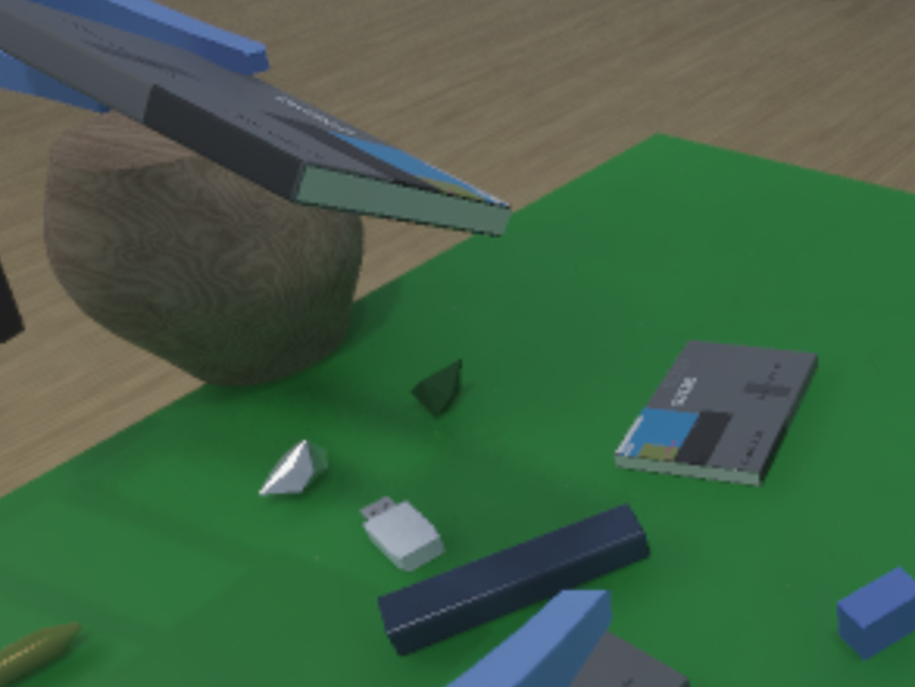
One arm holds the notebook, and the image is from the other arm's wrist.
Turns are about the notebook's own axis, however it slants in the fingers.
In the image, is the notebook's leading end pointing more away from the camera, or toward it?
toward
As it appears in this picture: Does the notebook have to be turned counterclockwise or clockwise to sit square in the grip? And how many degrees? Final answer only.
counterclockwise, 27°
